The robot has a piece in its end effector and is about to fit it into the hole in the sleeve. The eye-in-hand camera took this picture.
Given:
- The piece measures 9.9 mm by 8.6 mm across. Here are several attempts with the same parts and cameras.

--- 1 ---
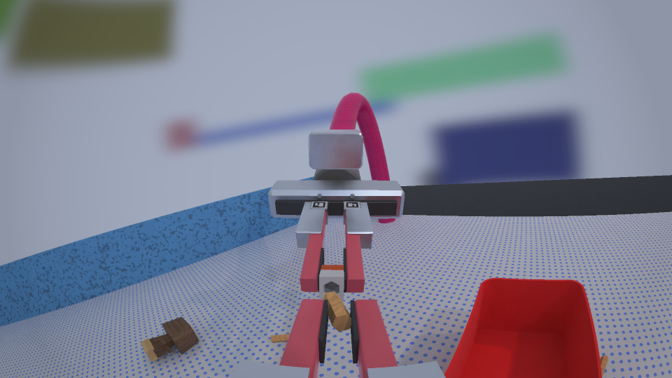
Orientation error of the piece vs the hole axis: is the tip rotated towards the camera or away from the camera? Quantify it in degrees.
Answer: Away, 3.7°
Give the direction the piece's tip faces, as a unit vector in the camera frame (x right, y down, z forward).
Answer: [-0.20, 0.04, 0.98]

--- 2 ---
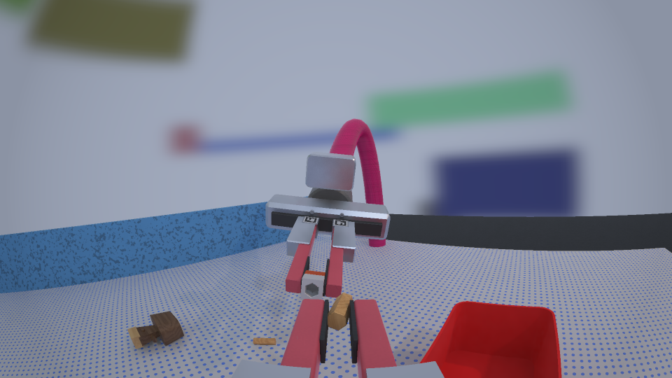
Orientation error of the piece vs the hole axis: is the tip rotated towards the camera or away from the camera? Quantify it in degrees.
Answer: 0.0°
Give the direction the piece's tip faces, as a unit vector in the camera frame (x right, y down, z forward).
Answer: [0.17, 0.11, 0.98]

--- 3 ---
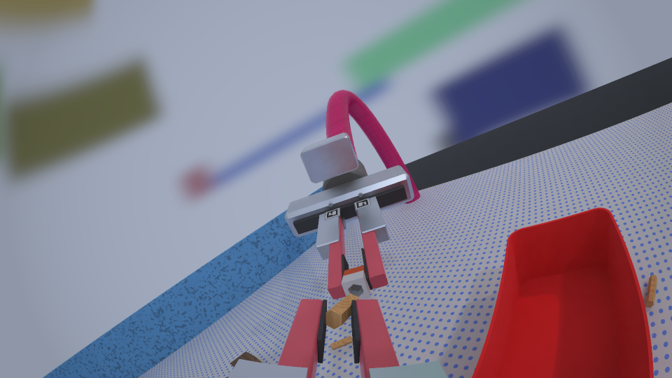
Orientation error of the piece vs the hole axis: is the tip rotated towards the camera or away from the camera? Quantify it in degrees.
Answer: Away, 9.7°
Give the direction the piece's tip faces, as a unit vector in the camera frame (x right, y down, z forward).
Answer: [0.35, 0.15, 0.93]

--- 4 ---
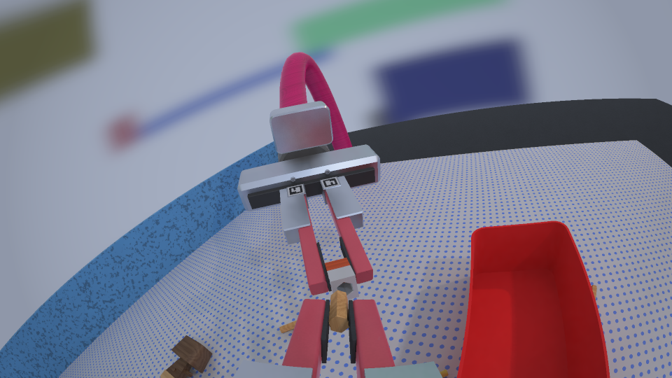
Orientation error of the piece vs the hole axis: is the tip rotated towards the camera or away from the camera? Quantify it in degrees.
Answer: Away, 13.4°
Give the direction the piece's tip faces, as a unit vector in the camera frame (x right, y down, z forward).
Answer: [0.02, 0.00, 1.00]

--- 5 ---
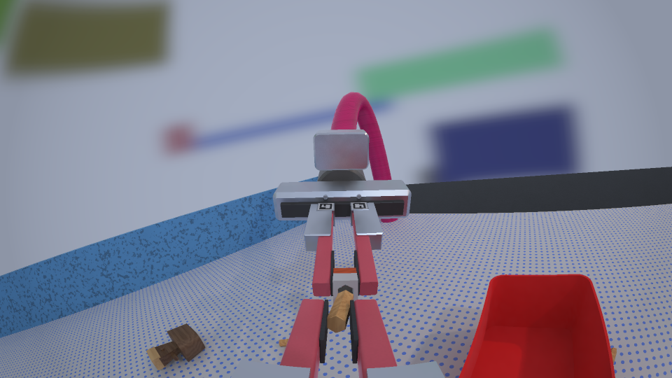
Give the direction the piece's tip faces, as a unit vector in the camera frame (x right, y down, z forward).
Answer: [0.19, 0.00, 0.98]

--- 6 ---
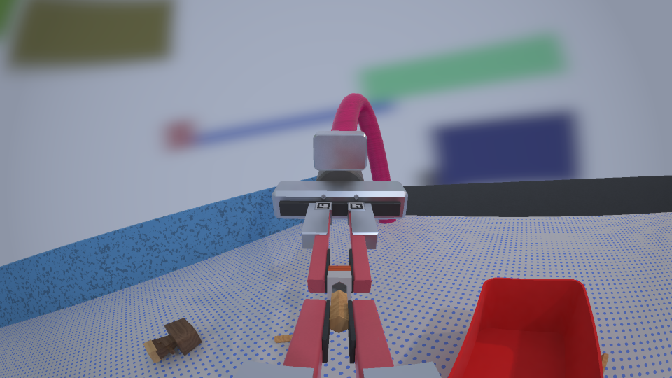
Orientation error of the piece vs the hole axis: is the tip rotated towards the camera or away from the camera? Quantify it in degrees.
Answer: 0.0°
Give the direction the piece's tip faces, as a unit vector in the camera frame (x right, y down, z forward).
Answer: [0.02, 0.00, 1.00]

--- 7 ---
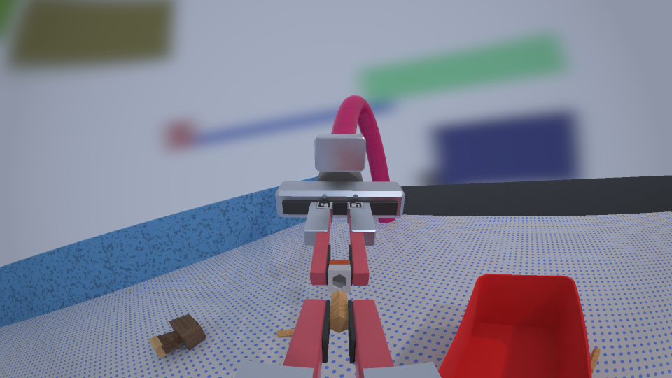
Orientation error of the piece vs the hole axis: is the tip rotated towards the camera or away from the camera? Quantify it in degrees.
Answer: 0.0°
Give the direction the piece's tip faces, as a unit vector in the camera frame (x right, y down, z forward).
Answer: [0.02, 0.00, 1.00]
